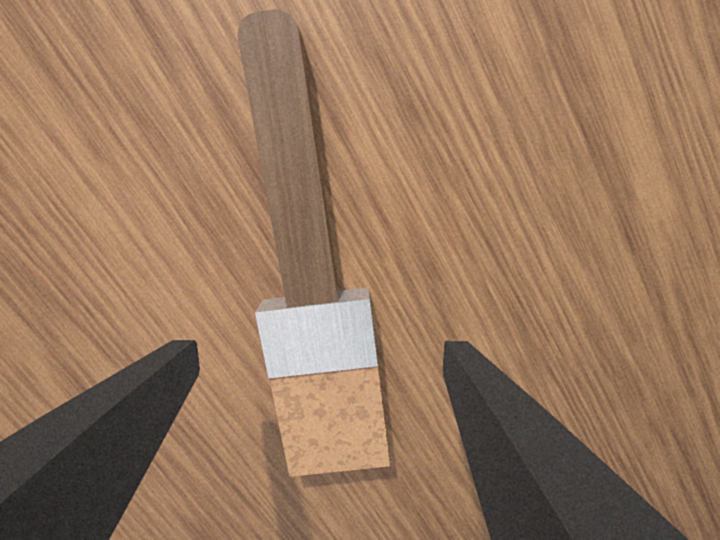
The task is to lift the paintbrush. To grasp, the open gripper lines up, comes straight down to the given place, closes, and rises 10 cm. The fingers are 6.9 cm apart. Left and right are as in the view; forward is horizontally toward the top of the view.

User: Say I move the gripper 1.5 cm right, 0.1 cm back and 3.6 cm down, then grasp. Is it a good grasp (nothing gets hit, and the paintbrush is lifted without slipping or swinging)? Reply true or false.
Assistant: false

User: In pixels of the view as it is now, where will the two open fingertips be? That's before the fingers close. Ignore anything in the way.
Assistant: [276, 310] and [465, 310]

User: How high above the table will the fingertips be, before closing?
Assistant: 0.7 cm
